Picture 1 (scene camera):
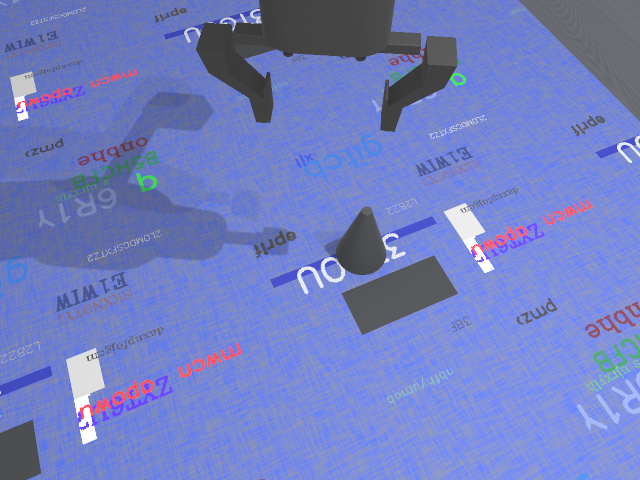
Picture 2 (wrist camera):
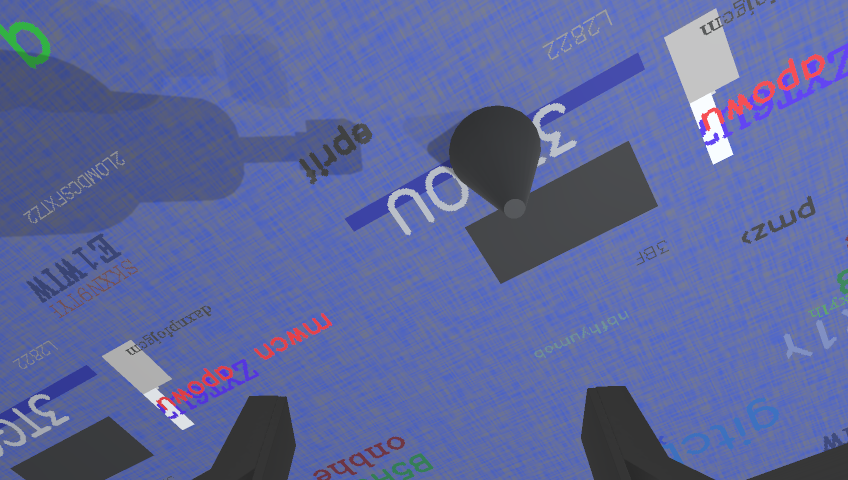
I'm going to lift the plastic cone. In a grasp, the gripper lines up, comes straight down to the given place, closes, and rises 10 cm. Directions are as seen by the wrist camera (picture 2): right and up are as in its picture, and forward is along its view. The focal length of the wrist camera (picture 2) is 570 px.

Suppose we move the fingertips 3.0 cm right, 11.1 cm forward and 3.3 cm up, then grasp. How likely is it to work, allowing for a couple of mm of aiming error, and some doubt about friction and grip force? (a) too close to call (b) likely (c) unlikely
c

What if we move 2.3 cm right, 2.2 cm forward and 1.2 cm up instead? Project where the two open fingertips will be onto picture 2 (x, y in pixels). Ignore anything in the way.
(399, 346) and (648, 339)

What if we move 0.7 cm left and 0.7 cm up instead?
(261, 387) and (553, 379)

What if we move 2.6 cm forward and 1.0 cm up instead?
(315, 351) and (555, 344)
